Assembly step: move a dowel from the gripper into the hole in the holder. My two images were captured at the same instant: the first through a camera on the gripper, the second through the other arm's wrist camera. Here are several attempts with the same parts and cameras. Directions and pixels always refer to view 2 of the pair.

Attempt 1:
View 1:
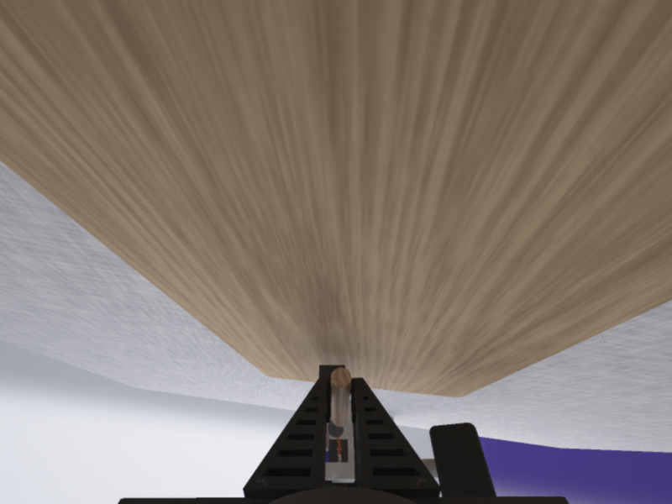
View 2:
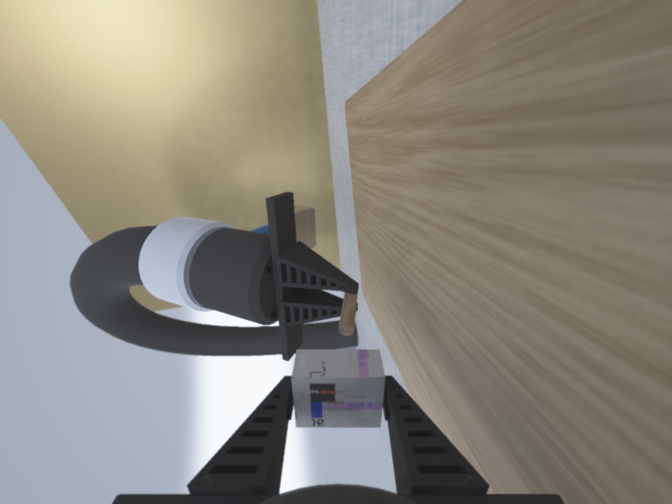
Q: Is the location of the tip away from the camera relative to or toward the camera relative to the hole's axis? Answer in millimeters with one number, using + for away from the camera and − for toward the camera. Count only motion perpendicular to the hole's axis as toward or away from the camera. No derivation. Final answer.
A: -3
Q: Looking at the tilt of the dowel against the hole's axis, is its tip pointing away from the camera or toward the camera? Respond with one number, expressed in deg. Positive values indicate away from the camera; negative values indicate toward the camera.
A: +0.7
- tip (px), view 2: (346, 329)
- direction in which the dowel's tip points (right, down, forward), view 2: [-0.12, 0.41, -0.91]
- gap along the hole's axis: 22 mm

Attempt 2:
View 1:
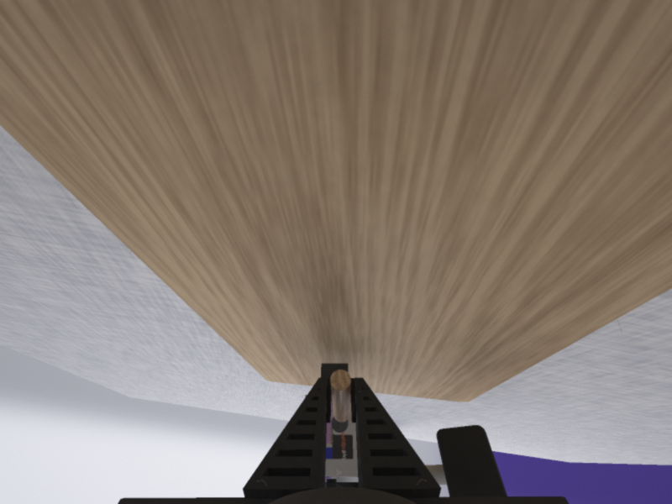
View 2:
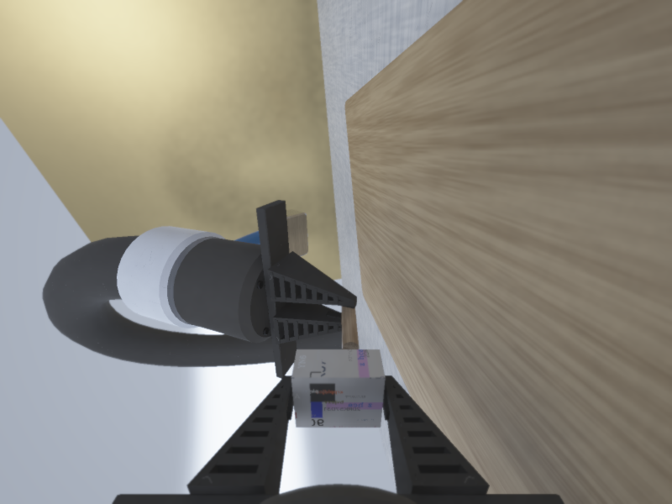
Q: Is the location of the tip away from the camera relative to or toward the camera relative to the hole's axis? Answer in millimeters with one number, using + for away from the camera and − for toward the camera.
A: -1
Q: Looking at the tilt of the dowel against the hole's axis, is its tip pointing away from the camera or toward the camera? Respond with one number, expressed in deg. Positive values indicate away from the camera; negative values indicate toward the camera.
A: -0.5
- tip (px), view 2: (350, 348)
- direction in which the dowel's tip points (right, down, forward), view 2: [0.00, 0.39, -0.92]
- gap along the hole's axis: 10 mm

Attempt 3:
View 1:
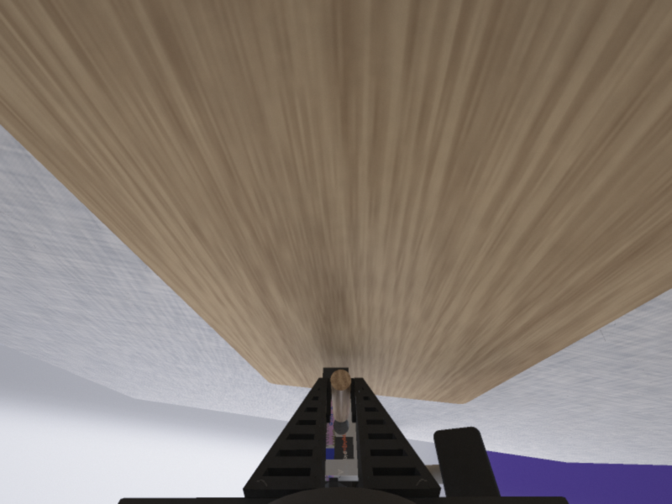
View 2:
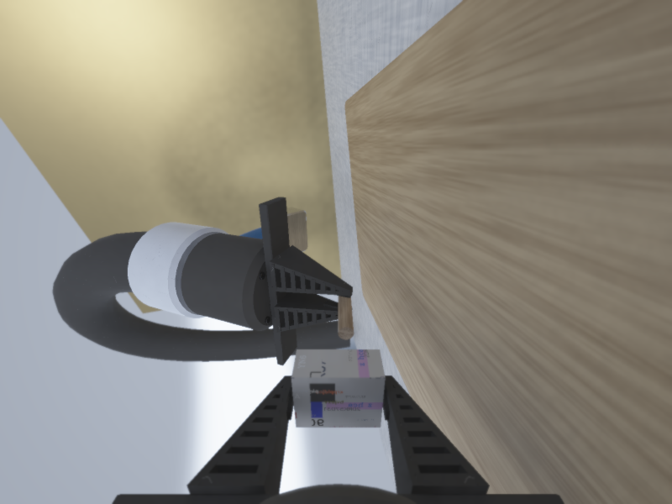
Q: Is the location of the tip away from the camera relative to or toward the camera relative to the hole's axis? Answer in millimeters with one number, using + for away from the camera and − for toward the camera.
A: 0
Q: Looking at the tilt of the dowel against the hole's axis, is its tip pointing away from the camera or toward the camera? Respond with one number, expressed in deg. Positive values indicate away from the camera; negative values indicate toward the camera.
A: 0.0
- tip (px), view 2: (346, 333)
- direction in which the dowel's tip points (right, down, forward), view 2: [0.00, 0.39, -0.92]
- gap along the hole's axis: 23 mm

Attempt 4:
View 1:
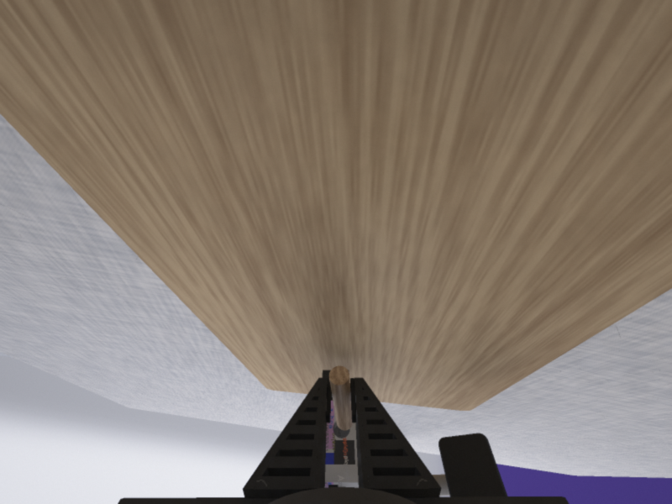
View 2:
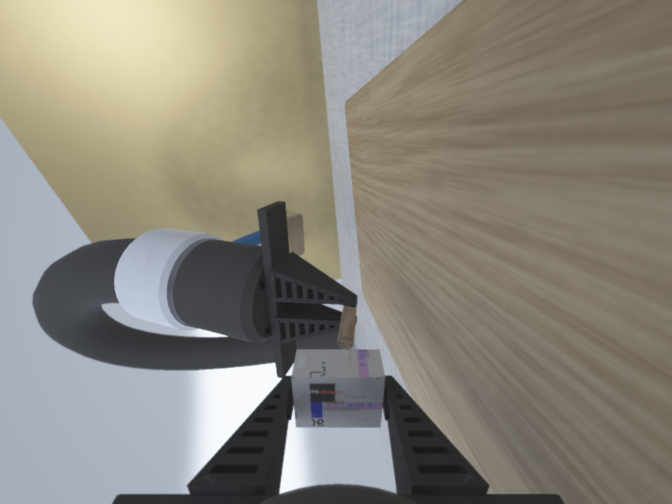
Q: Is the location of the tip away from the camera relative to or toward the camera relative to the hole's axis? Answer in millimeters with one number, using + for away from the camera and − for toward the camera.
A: -2
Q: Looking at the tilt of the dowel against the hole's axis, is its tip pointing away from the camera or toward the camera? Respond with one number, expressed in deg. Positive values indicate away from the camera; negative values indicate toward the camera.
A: -3.7
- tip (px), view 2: (345, 343)
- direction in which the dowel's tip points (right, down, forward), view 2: [-0.10, 0.34, -0.94]
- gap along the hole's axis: 13 mm

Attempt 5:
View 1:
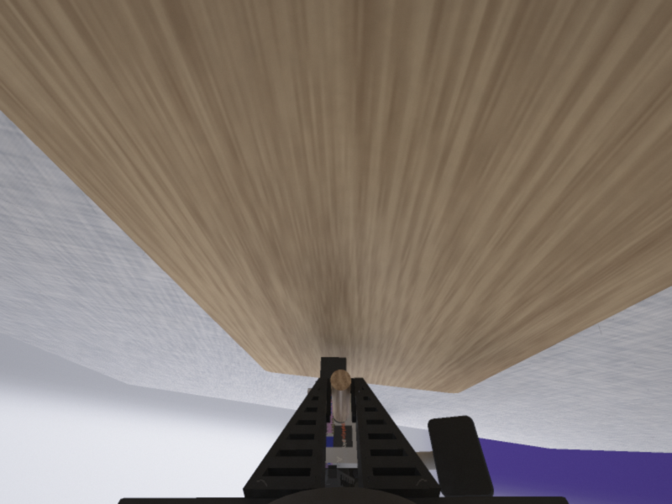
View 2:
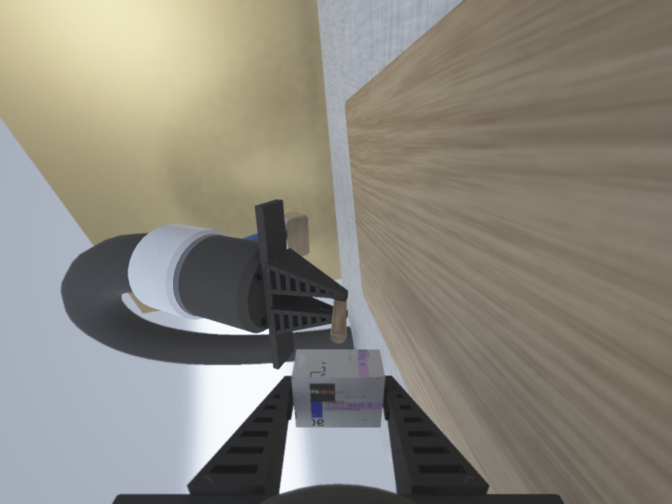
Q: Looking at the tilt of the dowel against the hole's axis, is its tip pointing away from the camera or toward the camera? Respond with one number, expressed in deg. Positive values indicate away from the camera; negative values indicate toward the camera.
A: -1.6
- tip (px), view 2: (338, 337)
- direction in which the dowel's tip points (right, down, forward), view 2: [-0.04, 0.37, -0.93]
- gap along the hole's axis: 20 mm
